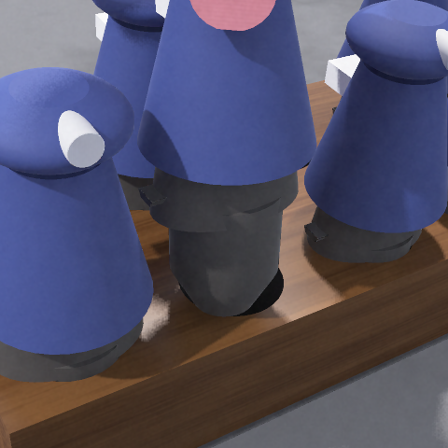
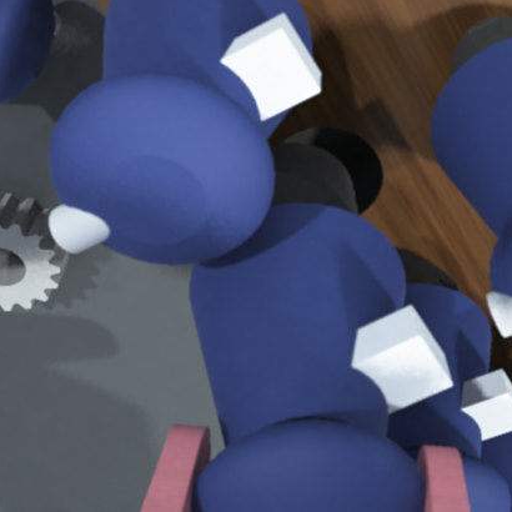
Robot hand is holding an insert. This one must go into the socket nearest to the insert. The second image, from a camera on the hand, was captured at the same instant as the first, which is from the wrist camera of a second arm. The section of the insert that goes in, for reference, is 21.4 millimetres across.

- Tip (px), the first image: (223, 296)
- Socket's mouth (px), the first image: (231, 278)
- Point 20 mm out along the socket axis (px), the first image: (239, 201)
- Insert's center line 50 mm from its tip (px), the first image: (229, 62)
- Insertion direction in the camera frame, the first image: [-0.09, 0.76, 0.64]
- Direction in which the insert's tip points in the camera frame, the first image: [-0.04, 0.81, 0.59]
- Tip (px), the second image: (292, 171)
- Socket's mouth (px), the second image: (325, 177)
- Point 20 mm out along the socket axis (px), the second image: (323, 243)
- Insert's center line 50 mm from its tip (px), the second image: (302, 364)
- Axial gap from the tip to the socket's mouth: 0.7 mm
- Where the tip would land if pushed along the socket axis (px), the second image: (292, 169)
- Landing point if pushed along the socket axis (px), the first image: (223, 298)
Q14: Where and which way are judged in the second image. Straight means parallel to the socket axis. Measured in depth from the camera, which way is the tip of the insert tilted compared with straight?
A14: Away from the camera
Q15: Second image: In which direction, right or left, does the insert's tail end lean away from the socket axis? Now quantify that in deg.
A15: Right, 4°
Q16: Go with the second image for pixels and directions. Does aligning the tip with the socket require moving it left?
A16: No
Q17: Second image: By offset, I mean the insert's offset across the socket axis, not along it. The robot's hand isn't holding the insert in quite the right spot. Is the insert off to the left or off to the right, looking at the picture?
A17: It's off to the left.
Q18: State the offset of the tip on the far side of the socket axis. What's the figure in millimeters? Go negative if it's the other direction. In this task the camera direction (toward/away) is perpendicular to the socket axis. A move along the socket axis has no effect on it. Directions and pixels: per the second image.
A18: -1.5
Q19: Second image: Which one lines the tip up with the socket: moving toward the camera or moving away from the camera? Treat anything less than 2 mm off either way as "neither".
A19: neither
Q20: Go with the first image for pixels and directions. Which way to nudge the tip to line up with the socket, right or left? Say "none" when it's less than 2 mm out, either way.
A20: none
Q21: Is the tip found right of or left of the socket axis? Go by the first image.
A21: Left
